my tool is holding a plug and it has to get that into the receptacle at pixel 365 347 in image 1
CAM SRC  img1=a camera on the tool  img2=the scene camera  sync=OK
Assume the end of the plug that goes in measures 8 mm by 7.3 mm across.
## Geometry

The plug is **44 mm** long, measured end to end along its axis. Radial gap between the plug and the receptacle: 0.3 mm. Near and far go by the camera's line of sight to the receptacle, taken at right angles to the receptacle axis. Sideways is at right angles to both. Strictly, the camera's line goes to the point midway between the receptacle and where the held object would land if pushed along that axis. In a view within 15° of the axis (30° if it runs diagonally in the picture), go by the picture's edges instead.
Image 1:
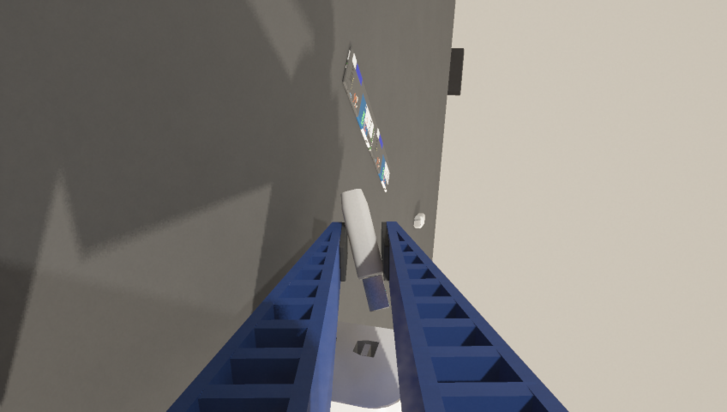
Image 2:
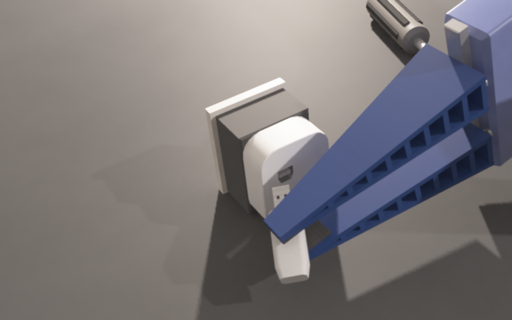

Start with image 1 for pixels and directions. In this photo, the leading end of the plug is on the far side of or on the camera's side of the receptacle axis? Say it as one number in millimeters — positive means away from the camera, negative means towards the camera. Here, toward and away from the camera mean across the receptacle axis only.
+7.9
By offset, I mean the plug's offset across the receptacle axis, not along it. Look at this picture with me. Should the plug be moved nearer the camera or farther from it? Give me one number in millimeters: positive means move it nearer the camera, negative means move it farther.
+7.9 mm
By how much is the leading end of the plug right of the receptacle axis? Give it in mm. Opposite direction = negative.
+5.1
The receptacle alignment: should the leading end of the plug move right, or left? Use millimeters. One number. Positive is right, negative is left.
-5.1
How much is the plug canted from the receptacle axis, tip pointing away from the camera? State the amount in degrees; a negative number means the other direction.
-31
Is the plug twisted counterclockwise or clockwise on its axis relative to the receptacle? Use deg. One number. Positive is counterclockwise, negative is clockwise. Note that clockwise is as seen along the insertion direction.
+15
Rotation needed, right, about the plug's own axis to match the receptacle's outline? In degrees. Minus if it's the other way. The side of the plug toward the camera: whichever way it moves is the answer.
-15
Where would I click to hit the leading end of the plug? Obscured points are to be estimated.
(380, 309)
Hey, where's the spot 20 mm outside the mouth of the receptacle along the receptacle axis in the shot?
(365, 298)
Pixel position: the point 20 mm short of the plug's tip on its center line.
(366, 255)
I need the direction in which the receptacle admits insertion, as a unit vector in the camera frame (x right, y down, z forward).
[0.01, 0.95, 0.32]
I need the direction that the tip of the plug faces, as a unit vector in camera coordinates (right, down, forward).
[0.24, 0.95, -0.21]
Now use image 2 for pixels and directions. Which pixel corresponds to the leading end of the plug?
(281, 189)
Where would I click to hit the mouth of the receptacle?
(285, 174)
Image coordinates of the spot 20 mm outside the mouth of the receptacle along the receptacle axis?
(309, 197)
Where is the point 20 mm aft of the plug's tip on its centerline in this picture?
(287, 228)
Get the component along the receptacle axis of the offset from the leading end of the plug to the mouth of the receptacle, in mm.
10.6
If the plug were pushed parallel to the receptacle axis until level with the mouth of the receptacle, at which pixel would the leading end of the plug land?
(269, 177)
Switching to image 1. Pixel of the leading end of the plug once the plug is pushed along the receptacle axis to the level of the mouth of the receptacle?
(379, 334)
